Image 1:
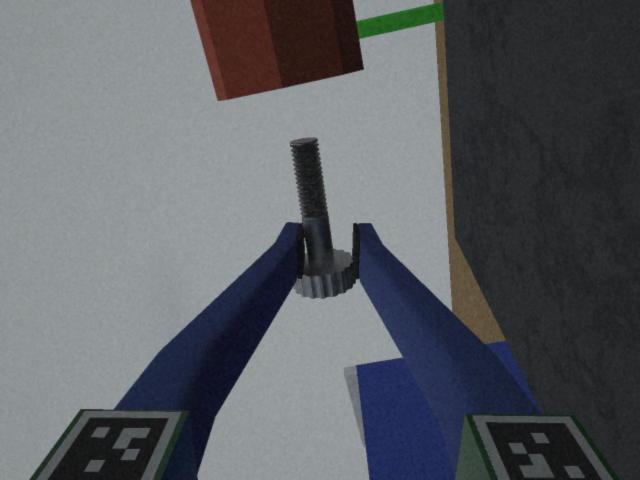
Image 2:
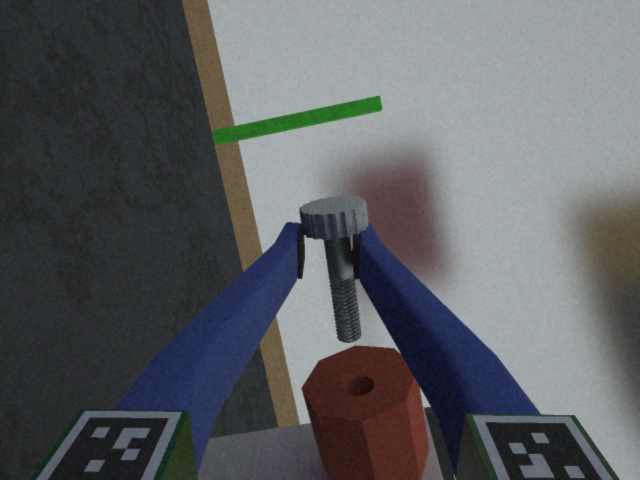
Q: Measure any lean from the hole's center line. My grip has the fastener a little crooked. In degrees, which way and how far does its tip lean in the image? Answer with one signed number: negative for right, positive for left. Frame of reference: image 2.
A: 4°
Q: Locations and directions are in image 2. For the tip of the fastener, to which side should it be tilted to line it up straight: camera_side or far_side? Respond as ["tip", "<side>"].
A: ["tip", "far_side"]
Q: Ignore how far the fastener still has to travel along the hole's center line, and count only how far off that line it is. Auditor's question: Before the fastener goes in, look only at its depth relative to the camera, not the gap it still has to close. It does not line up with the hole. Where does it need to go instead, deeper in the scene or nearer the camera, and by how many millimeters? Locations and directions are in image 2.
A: Nearer the camera, 8.2 mm
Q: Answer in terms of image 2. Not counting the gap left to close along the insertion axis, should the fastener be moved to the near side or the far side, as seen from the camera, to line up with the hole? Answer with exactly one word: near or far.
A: near
